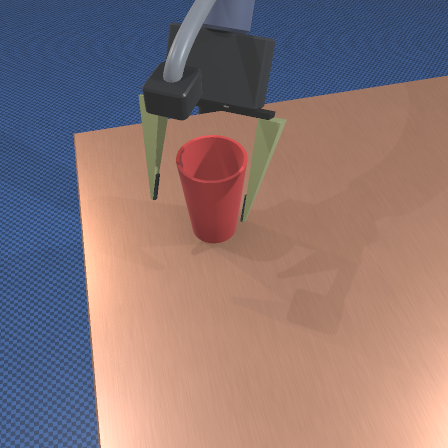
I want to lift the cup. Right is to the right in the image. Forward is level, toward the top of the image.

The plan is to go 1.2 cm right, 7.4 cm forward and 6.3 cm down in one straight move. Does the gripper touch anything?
No.
